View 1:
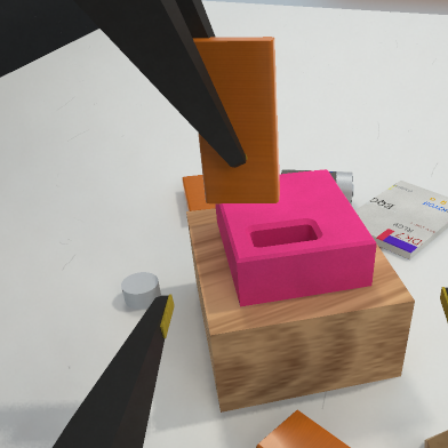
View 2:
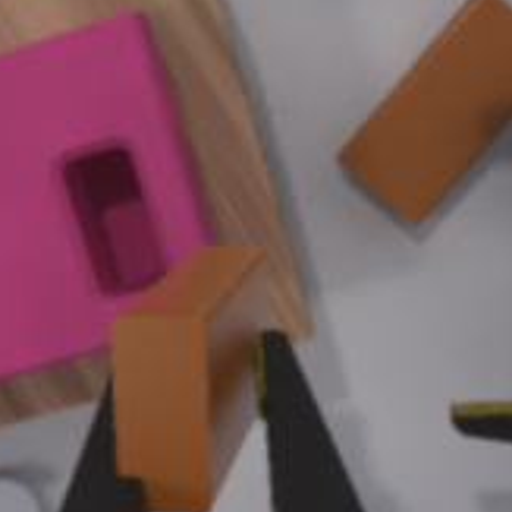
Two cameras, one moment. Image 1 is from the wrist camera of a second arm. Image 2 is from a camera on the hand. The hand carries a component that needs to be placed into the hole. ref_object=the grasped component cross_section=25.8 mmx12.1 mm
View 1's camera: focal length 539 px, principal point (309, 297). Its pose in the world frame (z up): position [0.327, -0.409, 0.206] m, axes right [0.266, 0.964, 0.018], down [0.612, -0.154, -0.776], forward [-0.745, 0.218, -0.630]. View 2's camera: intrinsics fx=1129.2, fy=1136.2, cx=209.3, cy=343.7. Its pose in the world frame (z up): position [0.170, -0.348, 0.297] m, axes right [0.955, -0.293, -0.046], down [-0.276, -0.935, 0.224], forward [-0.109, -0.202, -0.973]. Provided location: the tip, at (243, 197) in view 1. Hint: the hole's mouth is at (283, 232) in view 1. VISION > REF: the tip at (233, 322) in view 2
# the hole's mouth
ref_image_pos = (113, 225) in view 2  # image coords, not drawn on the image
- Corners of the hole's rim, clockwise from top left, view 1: (248, 227), (310, 220), (319, 236), (254, 245)
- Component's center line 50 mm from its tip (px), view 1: (232, 44)
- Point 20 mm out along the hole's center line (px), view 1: (283, 190)
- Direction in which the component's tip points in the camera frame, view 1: [0.01, 0.86, 0.51]
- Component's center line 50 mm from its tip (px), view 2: (164, 414)
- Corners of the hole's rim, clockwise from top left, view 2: (56, 165), (126, 143), (170, 283), (102, 304)
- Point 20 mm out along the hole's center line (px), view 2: (99, 239)
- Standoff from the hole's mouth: 0.0289 m
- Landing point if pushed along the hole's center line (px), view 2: (236, 291)
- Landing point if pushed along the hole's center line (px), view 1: (247, 263)

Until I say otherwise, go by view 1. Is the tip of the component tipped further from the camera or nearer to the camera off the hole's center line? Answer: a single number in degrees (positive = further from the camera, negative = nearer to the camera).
-9

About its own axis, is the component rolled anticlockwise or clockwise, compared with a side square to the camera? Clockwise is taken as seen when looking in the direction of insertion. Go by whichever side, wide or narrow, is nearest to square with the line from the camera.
Clockwise

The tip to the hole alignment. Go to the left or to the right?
Right

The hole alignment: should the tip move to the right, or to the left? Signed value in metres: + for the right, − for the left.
0.0151

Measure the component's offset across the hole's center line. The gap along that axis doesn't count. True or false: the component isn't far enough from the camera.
True

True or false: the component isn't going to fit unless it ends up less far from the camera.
False

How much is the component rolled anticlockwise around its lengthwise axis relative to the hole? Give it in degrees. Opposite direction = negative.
-16

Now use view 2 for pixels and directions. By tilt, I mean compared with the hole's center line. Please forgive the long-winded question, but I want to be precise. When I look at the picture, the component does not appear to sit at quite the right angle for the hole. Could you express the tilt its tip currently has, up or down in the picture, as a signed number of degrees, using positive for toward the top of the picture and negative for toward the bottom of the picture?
+2°

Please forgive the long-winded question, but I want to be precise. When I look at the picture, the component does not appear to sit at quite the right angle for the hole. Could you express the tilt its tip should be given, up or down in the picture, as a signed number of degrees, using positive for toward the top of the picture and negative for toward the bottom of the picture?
-2°
